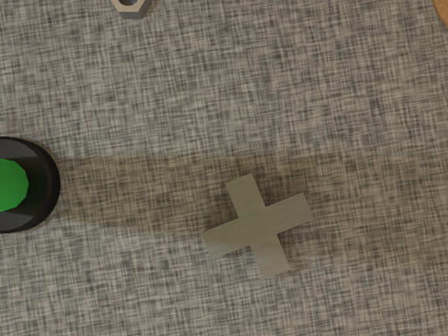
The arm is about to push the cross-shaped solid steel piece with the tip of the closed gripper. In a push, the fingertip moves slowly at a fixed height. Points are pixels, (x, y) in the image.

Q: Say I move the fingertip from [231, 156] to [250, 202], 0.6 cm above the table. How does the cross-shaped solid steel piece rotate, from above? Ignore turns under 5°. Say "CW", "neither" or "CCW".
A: neither
